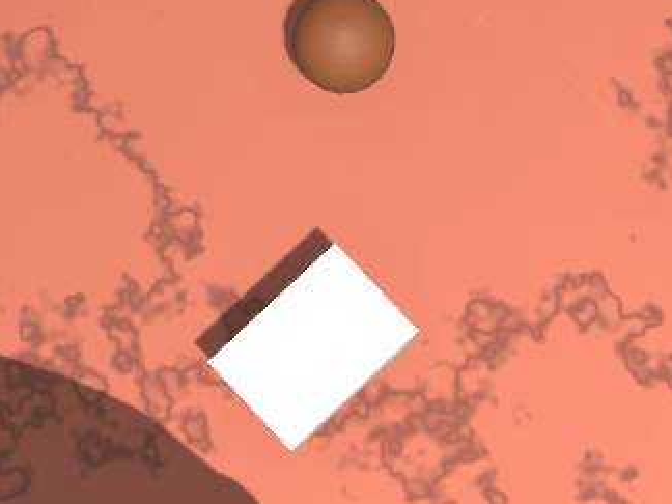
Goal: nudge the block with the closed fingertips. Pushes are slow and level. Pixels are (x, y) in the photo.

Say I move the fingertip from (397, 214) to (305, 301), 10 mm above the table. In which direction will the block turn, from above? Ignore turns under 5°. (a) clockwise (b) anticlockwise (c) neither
b
